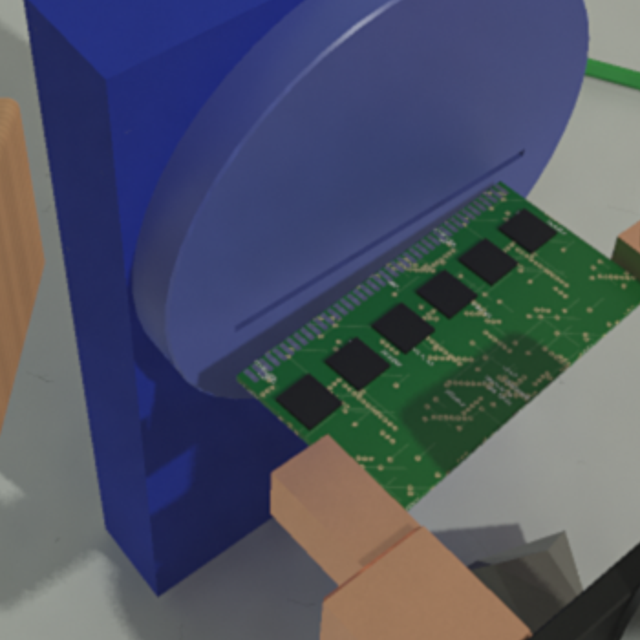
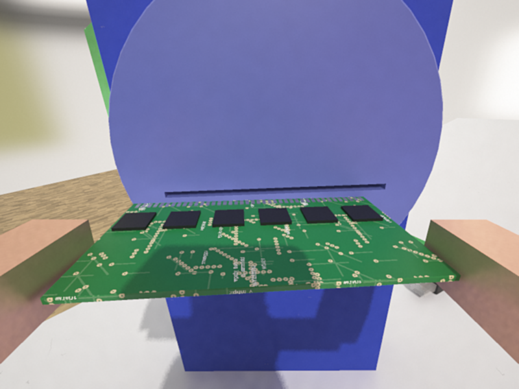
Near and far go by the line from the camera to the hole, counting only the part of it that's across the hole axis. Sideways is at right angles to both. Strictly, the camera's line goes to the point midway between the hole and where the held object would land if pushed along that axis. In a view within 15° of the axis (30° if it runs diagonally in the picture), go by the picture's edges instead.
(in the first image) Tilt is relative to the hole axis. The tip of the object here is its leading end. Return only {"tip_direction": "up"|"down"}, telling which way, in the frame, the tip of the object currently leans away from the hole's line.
{"tip_direction": "down"}
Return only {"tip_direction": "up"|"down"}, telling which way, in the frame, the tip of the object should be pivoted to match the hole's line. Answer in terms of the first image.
{"tip_direction": "up"}
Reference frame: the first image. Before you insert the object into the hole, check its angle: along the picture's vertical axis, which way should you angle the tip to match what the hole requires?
Up
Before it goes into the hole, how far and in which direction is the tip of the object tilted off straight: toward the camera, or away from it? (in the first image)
2° toward the camera
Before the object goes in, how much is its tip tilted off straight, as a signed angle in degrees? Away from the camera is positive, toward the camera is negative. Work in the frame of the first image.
-2°
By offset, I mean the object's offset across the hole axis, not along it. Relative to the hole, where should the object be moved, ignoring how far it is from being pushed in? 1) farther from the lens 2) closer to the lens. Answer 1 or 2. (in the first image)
1
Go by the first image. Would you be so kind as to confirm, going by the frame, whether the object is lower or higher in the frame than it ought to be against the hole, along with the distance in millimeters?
Lower, 7.6 mm
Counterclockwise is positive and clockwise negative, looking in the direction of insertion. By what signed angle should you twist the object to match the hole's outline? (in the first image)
+3°
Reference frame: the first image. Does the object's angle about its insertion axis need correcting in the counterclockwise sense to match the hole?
Yes.
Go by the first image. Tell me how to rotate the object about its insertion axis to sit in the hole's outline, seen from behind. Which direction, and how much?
Counterclockwise, 3 degrees
